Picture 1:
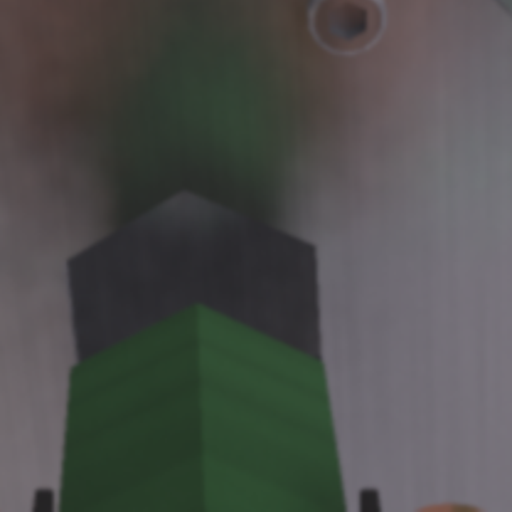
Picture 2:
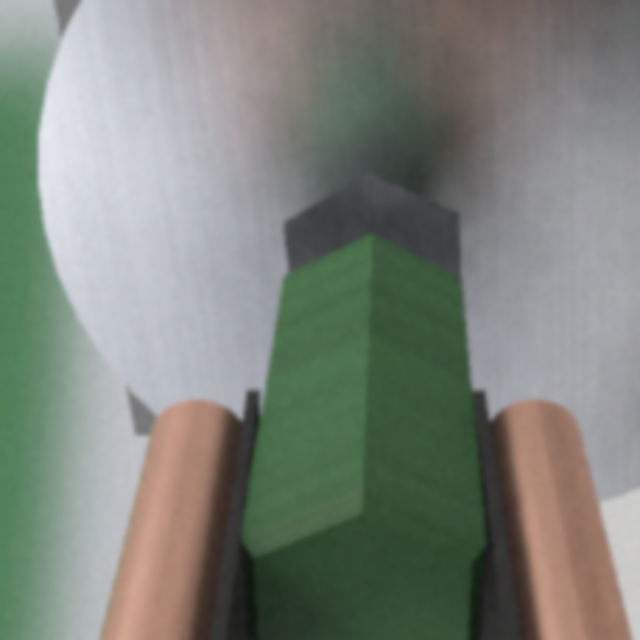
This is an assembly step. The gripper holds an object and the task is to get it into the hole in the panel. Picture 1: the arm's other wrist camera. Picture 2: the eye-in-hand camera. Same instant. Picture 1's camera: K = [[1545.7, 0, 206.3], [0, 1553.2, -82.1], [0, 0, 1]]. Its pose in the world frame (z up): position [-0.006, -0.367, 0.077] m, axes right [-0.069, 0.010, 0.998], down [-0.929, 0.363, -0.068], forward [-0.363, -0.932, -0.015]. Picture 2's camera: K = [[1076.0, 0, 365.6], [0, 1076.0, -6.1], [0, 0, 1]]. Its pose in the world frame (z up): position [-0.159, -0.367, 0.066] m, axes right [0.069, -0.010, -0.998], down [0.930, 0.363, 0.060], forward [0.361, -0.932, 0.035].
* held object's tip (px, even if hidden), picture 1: (197, 414)
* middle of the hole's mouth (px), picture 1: (194, 315)
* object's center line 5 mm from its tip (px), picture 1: (198, 459)
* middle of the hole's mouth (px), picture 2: (374, 260)
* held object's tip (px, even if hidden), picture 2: (372, 312)
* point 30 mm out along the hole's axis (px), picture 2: (373, 451)
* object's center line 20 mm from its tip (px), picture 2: (367, 451)
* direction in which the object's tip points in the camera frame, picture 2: [0.03, -0.36, 0.93]
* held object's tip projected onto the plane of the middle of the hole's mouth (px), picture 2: (373, 253)
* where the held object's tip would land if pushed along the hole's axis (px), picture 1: (196, 326)
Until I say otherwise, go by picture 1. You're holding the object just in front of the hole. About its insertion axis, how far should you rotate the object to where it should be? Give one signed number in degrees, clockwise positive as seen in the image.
-4°
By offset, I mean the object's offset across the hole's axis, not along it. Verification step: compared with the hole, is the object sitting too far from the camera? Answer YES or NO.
YES
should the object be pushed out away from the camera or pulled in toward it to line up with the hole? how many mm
pulled in toward the camera, 1.1 mm
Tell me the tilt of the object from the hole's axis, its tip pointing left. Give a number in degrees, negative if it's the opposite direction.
1
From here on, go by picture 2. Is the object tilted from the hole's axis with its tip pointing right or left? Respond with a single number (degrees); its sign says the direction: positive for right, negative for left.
1
